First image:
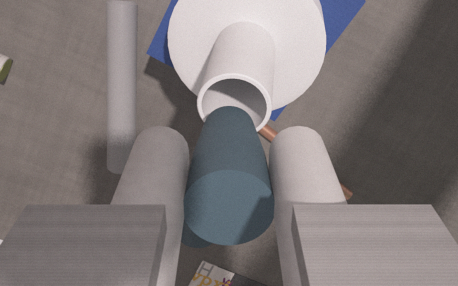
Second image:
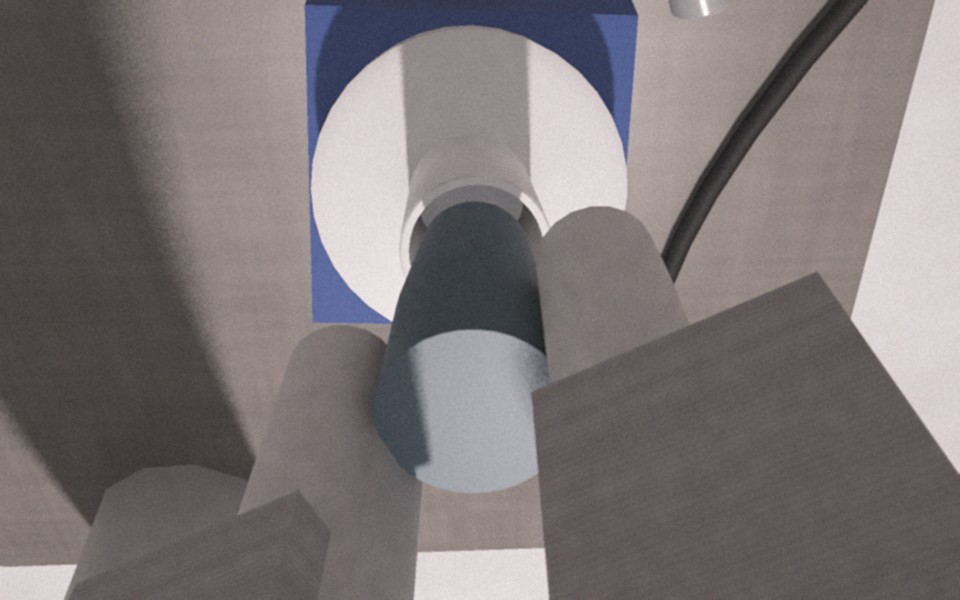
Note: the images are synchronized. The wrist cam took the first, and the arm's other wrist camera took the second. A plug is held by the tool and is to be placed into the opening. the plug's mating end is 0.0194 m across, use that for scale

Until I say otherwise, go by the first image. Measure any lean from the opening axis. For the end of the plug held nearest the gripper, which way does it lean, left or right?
right

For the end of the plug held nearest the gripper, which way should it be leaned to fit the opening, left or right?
left

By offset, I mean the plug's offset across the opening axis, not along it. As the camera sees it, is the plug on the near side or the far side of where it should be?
the far side

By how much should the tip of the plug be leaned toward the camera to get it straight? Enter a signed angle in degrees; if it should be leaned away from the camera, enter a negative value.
9°

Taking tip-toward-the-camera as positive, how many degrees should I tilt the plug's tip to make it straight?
9 degrees
